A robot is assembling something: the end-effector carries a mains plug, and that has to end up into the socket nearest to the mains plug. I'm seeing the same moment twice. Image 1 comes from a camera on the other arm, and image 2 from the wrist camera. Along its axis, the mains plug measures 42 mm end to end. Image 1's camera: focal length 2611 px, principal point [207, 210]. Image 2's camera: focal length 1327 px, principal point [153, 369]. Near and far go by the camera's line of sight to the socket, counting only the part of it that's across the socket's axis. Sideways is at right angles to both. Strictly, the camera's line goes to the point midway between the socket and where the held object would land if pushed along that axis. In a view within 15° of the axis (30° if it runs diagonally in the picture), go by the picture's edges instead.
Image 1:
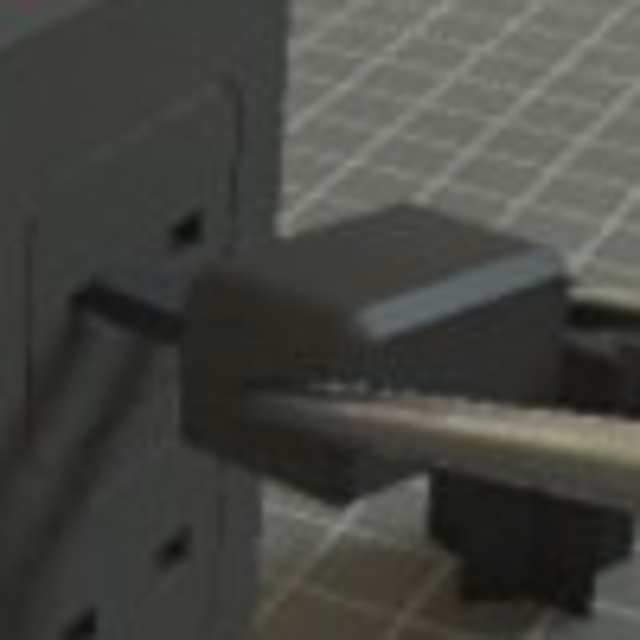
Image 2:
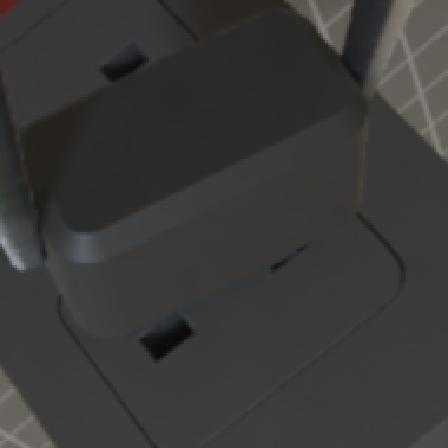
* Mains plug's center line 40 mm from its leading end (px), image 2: [185, 127]
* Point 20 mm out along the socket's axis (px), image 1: [286, 317]
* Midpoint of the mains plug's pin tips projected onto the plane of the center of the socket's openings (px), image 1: [147, 264]
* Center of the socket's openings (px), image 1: [137, 271]

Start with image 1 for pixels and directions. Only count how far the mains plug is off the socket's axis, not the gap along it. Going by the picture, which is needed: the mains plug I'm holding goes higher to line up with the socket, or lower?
lower

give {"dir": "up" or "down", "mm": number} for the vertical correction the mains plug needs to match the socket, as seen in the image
{"dir": "down", "mm": 1.1}

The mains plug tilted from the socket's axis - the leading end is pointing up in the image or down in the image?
Up
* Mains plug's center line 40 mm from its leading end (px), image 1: [452, 375]
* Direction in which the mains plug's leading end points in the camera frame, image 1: [-0.75, -0.26, 0.61]

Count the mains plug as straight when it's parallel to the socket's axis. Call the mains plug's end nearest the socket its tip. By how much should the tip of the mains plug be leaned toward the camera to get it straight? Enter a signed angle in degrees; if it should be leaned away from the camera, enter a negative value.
10.9°

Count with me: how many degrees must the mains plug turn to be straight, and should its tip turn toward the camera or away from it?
10.9 degrees, toward the camera.

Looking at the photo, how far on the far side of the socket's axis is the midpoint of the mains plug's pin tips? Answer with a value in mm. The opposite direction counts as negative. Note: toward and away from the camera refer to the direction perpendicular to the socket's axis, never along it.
1.9

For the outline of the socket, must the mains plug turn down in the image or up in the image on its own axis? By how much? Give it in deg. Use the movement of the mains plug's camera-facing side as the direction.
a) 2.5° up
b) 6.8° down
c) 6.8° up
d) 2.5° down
b

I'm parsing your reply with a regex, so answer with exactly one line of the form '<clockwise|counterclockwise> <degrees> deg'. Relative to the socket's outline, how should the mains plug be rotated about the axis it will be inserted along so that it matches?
counterclockwise 6.8 deg
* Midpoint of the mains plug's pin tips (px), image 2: [206, 287]
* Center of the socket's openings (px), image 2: [224, 289]
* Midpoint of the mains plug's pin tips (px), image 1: [176, 273]
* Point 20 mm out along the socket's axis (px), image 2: [190, 229]
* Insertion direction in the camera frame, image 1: [-0.86, -0.25, 0.45]
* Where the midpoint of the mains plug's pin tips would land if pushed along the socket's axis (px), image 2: [213, 298]
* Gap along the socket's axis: 4.0 mm
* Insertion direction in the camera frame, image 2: [0.28, 0.35, 0.89]

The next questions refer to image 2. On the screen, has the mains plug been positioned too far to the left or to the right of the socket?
It has been positioned too far to the left.

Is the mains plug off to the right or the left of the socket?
It's off to the left.
